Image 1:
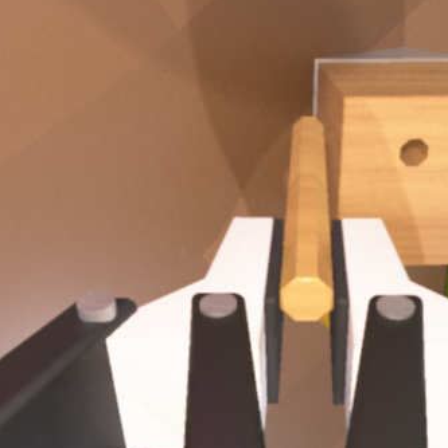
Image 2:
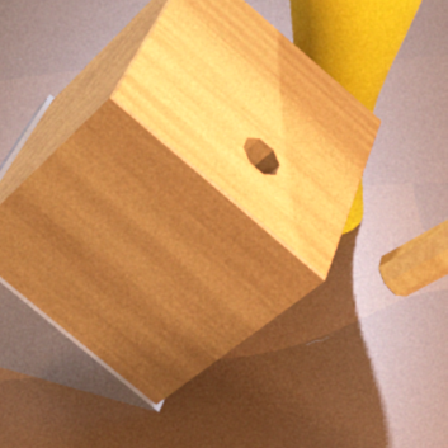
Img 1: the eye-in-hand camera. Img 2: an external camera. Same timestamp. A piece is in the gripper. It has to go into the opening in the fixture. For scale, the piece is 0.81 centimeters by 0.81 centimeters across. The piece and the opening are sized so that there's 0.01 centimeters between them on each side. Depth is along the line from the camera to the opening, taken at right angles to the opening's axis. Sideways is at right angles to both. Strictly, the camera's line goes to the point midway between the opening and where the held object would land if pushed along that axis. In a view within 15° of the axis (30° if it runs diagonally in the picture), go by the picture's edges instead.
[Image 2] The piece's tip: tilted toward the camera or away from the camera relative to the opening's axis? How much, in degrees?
Toward, 4°
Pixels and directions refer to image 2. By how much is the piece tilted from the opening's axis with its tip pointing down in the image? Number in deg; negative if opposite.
-6
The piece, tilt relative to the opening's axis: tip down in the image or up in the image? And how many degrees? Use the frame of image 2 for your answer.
Up, 6°
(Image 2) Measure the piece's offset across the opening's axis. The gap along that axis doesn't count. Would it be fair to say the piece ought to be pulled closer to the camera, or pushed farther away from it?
pulled
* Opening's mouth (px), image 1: [414, 152]
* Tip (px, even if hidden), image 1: [308, 130]
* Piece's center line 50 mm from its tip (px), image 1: [307, 210]
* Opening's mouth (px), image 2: [262, 155]
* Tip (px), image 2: [392, 277]
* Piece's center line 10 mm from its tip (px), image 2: [434, 254]
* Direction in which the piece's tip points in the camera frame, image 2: [-0.65, 0.45, 0.61]
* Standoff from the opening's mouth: 0.0043 m
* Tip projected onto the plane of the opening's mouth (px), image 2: [376, 288]
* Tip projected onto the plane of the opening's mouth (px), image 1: [306, 126]
